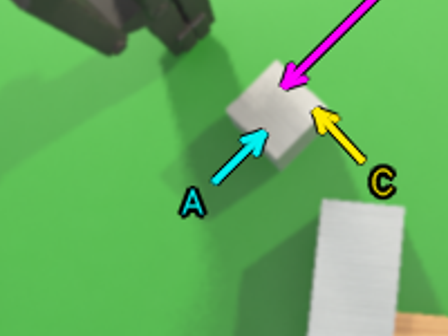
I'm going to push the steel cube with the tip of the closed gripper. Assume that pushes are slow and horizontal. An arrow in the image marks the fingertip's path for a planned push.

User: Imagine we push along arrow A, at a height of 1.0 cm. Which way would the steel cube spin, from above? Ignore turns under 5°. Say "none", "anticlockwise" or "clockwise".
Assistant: none
